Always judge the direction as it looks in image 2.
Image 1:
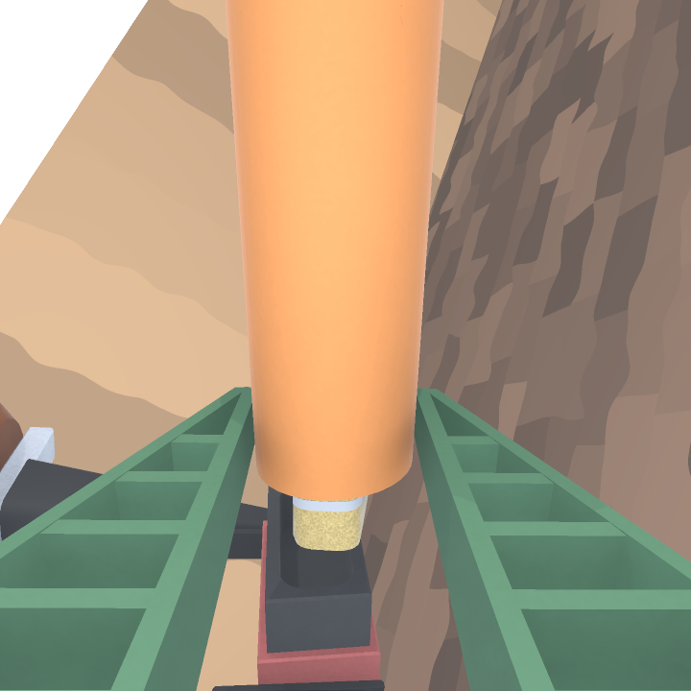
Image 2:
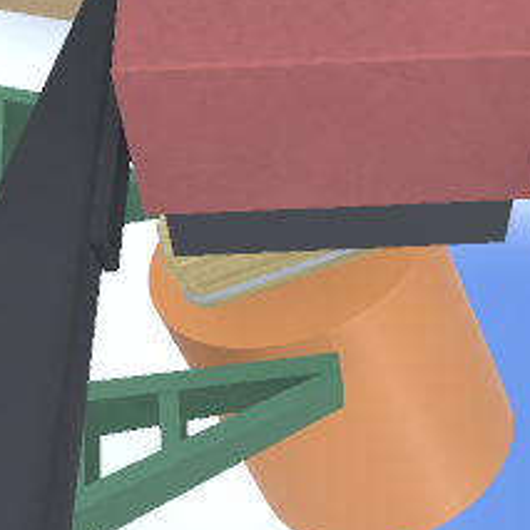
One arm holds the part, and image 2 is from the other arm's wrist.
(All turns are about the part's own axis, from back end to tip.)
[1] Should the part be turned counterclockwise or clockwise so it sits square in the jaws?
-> Clockwise

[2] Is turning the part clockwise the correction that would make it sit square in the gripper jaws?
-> Yes
